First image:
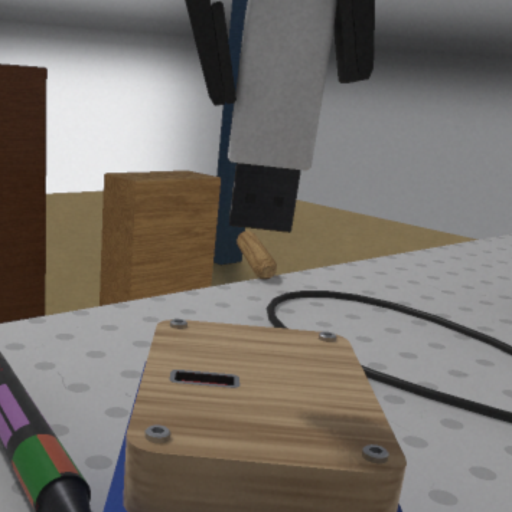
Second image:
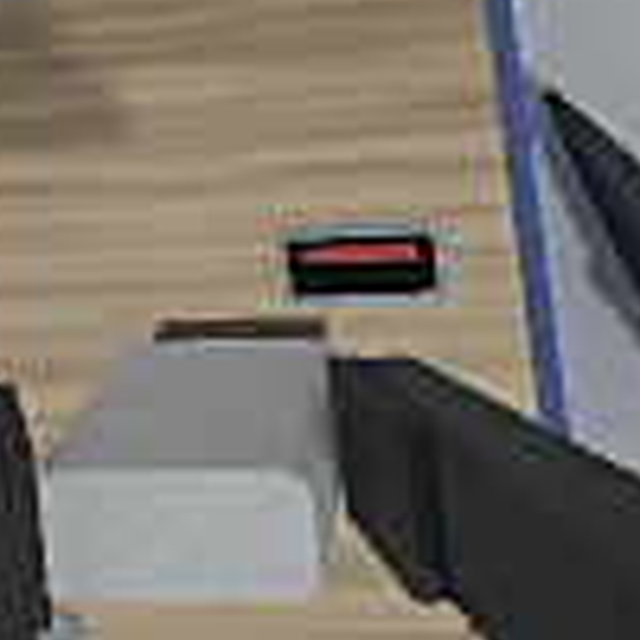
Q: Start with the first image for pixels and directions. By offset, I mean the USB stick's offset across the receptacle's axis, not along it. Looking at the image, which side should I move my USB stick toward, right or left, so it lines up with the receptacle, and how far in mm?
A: Left, 8 mm
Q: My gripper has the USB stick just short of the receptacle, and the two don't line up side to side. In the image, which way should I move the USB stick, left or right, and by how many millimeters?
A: Left, 8 mm
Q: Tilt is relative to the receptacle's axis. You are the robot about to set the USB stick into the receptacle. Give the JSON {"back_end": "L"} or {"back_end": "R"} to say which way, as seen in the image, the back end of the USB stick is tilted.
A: {"back_end": "R"}
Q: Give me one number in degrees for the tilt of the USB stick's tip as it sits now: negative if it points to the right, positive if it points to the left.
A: +2°
